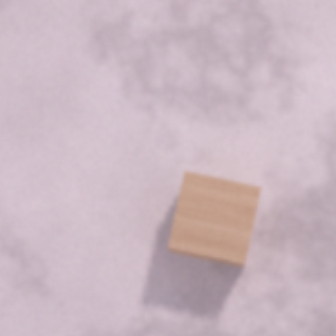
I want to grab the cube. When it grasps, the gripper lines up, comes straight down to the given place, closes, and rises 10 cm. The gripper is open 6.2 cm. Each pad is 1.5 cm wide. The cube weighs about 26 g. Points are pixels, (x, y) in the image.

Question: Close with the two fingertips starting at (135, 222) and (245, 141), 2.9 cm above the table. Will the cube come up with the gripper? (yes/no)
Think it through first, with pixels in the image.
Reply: Way in: clear.
The fingers overlap it by 0.6 cm from their tips.
They meet a corner or a slope.
That's too steep for friction to hold.
Answer: no
